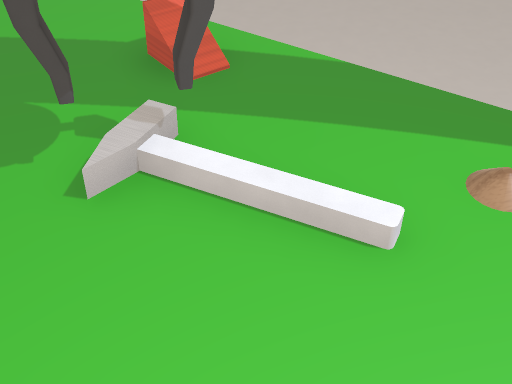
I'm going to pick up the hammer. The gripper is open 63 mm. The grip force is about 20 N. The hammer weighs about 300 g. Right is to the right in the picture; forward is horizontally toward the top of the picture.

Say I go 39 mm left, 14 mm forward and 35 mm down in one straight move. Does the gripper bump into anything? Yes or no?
Yes
